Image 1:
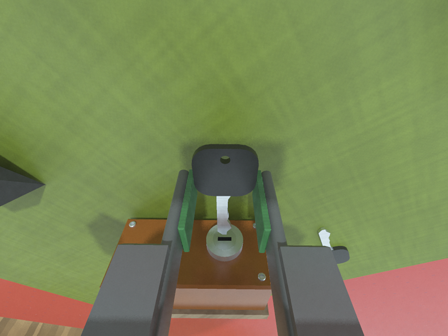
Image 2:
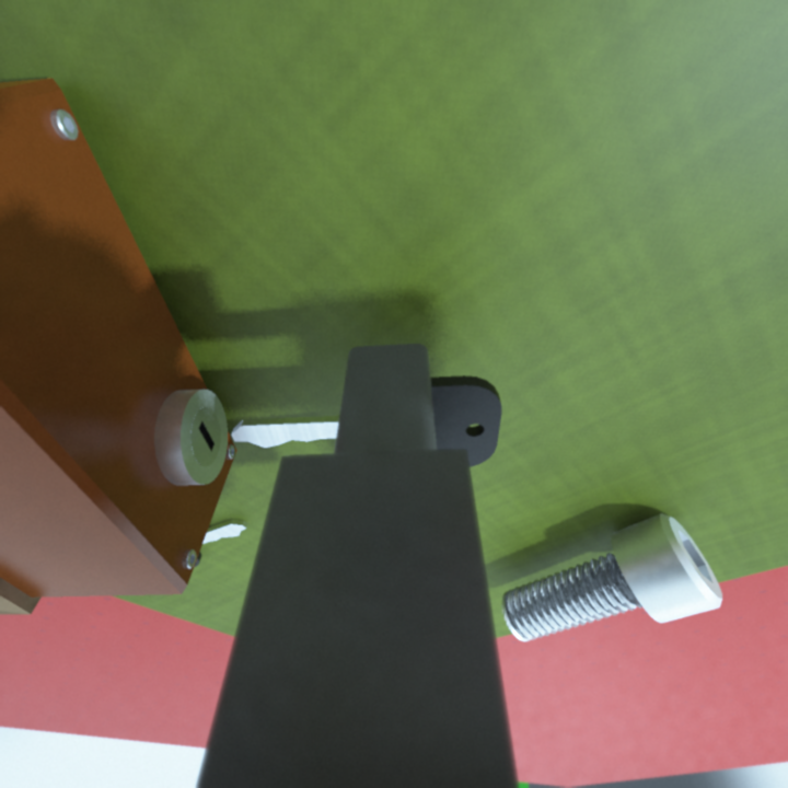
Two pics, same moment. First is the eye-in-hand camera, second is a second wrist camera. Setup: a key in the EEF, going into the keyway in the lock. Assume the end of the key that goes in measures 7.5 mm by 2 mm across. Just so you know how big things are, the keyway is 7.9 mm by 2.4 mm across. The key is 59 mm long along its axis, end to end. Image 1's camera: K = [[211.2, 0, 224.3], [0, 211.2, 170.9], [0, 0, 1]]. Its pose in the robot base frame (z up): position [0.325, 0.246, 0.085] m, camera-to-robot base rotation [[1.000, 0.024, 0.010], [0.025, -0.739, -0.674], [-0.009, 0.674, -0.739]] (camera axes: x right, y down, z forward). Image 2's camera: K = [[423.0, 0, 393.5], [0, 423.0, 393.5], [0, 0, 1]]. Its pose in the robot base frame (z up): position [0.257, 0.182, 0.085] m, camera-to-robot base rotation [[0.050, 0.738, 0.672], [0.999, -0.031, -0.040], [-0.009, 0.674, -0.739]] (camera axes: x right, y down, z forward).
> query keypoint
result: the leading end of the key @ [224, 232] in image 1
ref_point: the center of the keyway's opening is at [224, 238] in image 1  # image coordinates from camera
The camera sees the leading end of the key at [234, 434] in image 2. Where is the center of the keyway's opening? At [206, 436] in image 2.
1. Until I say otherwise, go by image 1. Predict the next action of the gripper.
It's lined up and straight, so slide it straight in.

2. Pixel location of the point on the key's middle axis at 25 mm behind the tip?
[224, 204]

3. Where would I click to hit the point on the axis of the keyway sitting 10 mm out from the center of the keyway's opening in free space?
[224, 229]

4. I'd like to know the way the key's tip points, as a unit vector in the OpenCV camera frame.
[-0.01, 0.74, 0.67]

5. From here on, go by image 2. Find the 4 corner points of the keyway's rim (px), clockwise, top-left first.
[202, 420], [214, 443], [211, 451], [198, 428]

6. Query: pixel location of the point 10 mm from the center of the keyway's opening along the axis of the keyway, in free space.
[249, 434]

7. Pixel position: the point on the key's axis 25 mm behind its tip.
[344, 430]

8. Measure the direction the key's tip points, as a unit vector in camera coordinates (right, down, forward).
[-1.00, 0.04, 0.05]

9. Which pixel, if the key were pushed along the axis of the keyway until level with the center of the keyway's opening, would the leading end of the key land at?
[206, 435]

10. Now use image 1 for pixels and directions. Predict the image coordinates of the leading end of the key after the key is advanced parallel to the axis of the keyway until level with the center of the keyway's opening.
[224, 238]
